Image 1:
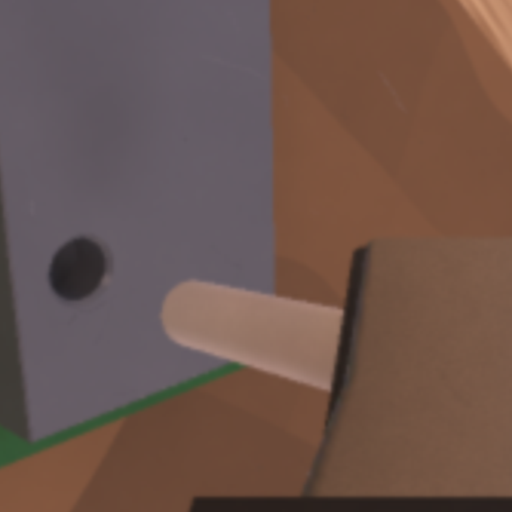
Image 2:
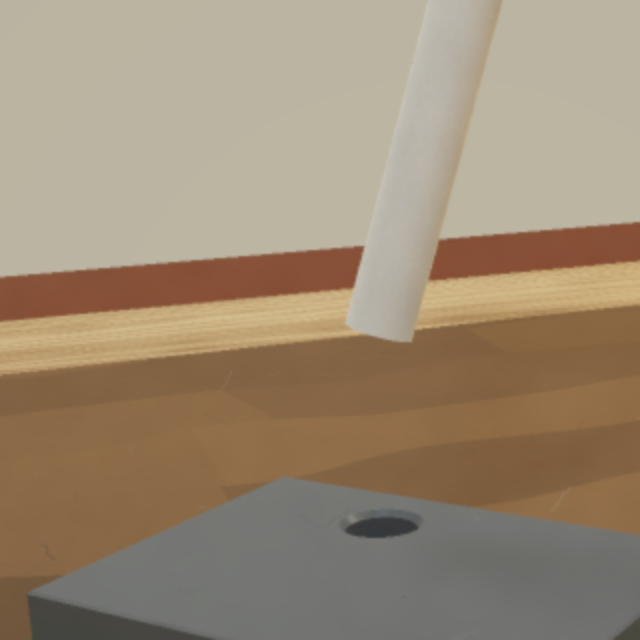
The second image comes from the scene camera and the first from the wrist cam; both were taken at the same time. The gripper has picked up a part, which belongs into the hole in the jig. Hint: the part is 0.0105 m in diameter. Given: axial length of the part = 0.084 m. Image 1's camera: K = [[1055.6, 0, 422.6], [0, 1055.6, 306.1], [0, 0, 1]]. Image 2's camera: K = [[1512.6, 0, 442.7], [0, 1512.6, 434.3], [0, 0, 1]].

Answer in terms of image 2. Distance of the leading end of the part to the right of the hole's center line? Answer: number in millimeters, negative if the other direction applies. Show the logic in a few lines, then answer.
Tip at (378, 332), hole at (381, 523)
Gap along the axis ≈ 30.7 mm
Pushed straight in, it lands at (387, 523)
Its miss has a component of 6.1 px to the right
Scale that way ≈ 6.36 px/mm
Offset = 6.1 / 6.36 = 1.0 mm
So: 1.0

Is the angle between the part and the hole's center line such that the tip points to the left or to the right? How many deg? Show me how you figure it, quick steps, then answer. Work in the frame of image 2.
Tip at (378, 332)
30 mm back along its center line: (429, 137)
If it were straight, that would be at (369, 131)
The difference has a component of 60.6 px to the right
At about 6.8 px/mm, that's 60.6 / 6.8 = 8.9 mm
Its back end leans asin(8.9 / 30) = 17° that way, so its tip points to the left
So: 17 deg left

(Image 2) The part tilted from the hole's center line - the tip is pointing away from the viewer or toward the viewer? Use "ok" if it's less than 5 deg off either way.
ok
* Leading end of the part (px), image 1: (192, 313)
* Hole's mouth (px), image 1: (81, 271)
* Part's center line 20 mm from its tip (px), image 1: (253, 329)
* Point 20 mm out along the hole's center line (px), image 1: (152, 300)
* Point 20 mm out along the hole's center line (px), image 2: (375, 400)
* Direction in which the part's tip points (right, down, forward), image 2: [-0.26, 0.94, 0.20]
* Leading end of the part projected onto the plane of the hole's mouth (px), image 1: (79, 266)
